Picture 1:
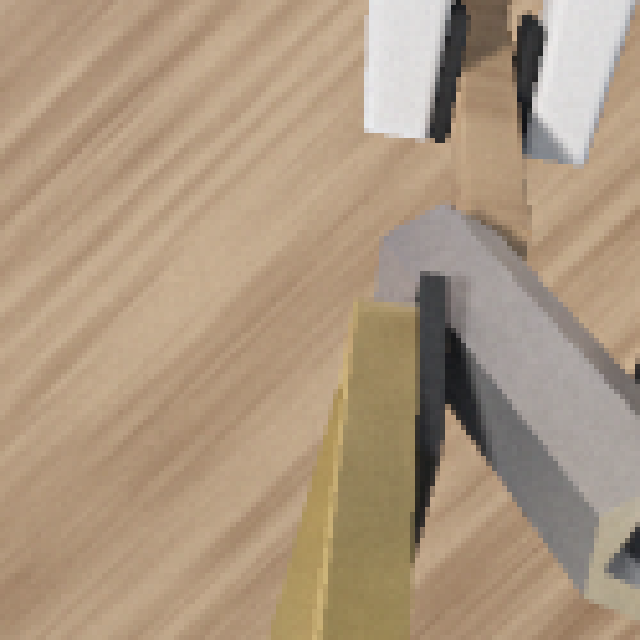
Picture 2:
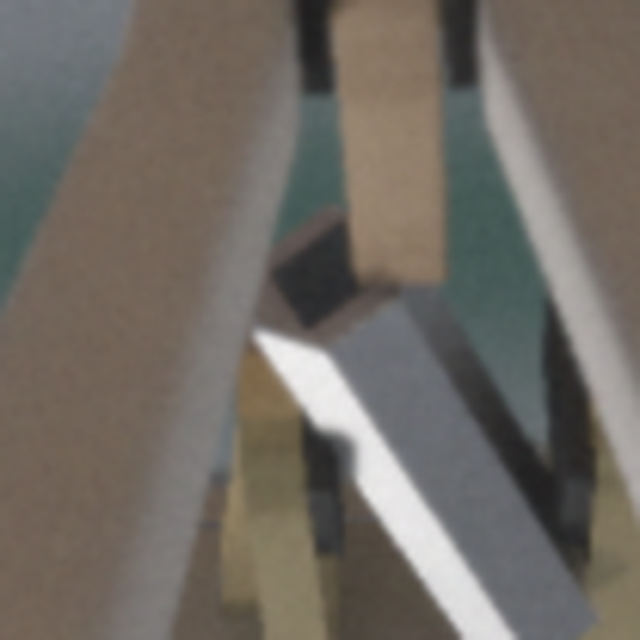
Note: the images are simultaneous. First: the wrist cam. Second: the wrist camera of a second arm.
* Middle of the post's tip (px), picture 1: (492, 255)
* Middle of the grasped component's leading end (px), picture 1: (434, 266)
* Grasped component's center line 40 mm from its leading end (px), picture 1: (634, 510)
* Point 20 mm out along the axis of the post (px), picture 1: (499, 383)
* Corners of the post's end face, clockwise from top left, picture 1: (464, 220), (532, 231), (518, 288), (452, 278)
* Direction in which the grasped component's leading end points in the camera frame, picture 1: [-0.41, -0.44, 0.80]
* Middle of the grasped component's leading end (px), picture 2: (325, 274)
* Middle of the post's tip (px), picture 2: (399, 241)
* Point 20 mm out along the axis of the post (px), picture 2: (407, 377)
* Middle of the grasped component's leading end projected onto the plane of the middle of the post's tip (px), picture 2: (322, 247)
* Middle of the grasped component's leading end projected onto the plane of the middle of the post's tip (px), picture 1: (434, 244)

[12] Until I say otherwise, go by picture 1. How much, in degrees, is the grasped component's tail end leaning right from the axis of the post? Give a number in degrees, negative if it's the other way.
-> 20

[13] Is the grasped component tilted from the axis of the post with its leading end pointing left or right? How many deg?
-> Left, 20°

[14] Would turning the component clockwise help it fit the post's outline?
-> No.

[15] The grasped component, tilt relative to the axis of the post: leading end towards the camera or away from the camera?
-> Away

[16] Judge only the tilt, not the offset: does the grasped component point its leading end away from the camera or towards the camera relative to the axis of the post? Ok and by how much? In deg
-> Away, 4°

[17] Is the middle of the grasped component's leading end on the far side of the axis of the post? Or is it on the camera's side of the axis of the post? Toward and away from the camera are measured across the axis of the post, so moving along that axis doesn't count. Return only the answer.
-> Camera's side

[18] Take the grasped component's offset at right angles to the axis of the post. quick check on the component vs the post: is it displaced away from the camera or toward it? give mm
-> toward the camera, 1 mm

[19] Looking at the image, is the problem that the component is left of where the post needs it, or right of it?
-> It's left of it.

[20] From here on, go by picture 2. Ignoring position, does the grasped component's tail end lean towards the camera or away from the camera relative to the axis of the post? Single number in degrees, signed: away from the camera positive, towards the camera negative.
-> -9

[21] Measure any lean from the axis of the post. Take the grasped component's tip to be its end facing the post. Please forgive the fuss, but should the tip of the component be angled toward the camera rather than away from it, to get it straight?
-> Yes
